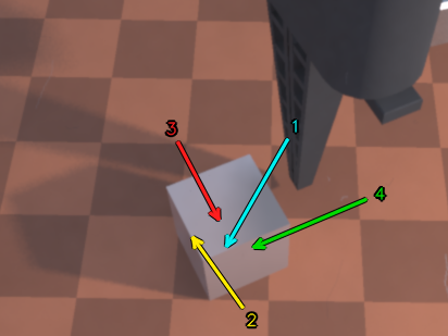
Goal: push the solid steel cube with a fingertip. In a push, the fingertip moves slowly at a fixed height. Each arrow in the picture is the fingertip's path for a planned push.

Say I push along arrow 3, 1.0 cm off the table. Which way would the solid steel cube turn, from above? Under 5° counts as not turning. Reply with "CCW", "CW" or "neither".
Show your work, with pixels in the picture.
The push goes from (178, 142) to (218, 218).
In the picture, it goes mostly down.
The center of mass is at (229, 228). Projected to the push's height, it's at (230, 239).
The push's line passes through the center of mass.
Pushing down, through the center of mass, slides it with almost no turn.
Answer: neither
